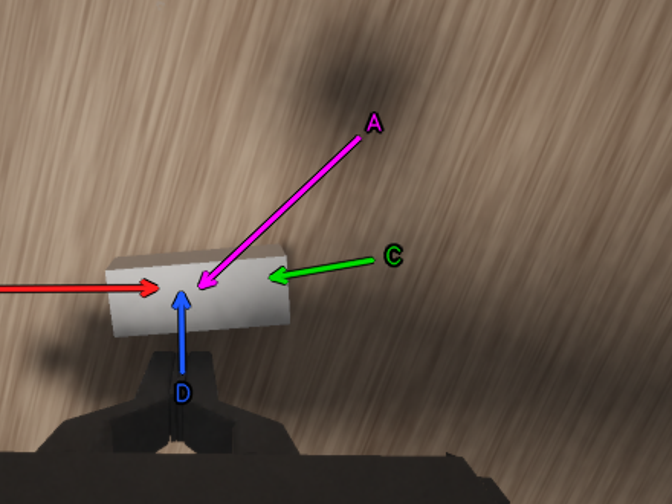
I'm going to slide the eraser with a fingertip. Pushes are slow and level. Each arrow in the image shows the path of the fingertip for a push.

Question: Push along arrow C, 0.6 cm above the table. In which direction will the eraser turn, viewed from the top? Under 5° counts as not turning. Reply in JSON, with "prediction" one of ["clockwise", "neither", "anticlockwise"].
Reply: {"prediction": "neither"}

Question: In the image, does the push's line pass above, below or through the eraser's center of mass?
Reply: Through it

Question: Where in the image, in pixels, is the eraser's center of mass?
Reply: (199, 289)

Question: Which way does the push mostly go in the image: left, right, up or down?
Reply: left

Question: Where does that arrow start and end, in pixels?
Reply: From (372, 260) to (272, 277)
